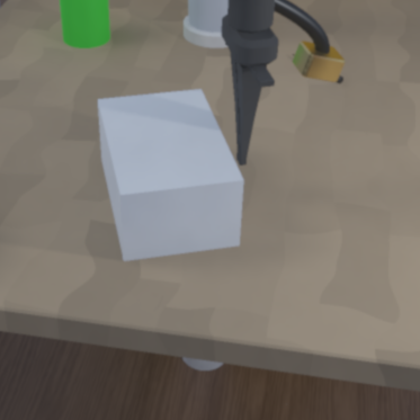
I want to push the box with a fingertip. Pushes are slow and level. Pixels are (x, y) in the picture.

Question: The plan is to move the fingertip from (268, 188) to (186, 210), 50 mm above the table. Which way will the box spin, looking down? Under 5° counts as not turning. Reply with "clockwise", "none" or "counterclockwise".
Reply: clockwise
